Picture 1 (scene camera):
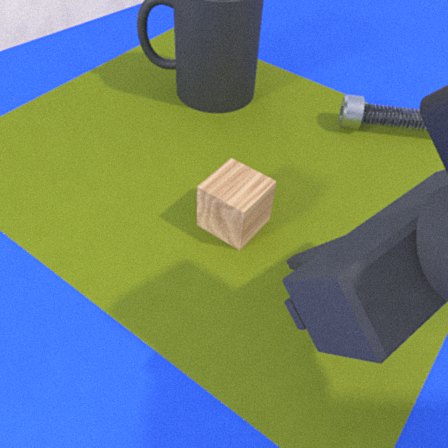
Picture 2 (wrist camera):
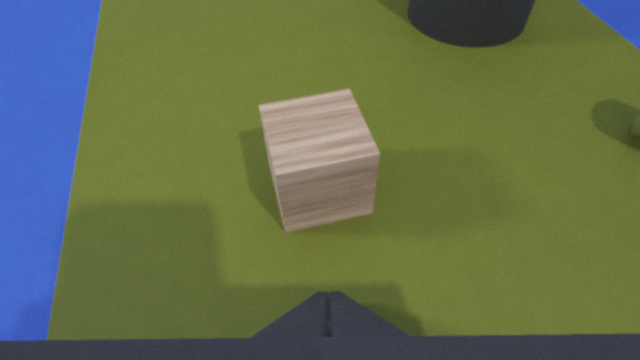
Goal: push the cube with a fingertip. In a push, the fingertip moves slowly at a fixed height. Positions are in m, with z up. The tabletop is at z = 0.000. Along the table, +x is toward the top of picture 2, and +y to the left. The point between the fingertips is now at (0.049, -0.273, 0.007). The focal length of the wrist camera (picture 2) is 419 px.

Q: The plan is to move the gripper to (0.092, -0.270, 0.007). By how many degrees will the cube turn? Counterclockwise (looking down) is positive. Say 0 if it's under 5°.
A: 0

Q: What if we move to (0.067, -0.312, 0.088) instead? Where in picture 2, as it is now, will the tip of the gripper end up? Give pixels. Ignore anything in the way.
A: (483, 95)

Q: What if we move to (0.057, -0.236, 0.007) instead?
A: (234, 281)

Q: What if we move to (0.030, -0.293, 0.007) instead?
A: (387, 351)

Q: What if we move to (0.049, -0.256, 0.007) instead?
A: (285, 300)
